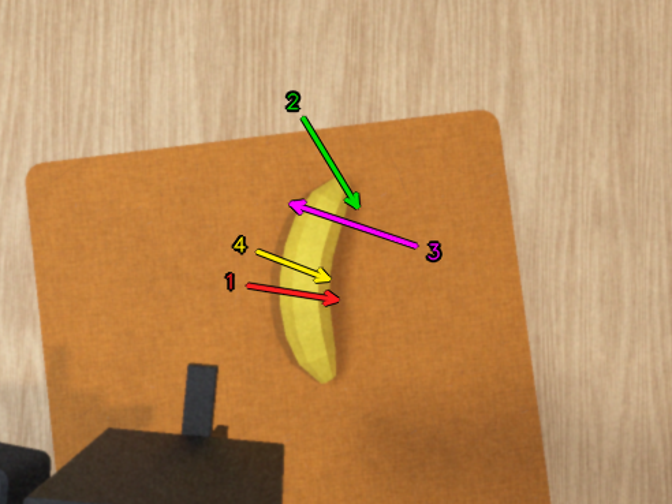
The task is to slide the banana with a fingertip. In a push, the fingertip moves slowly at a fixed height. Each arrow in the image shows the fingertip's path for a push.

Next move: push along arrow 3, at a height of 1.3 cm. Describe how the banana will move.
It slides, and turns counterclockwise by about 30° (seen from above).
